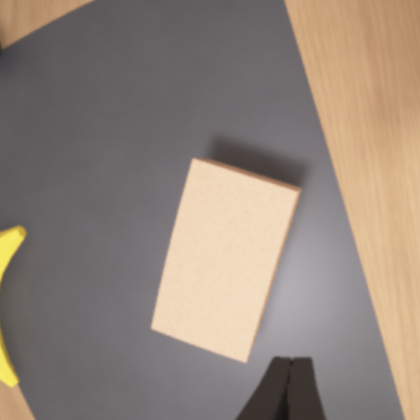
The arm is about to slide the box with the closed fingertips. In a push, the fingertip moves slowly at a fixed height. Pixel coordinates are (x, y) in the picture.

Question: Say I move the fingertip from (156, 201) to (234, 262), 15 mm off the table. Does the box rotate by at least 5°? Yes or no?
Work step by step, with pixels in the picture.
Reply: In the picture, it goes mostly right.
The center of mass is at (225, 258).
The push's line passes through the center of mass.
Pushing right, through the center of mass, slides it with almost no turn.
Answer: No
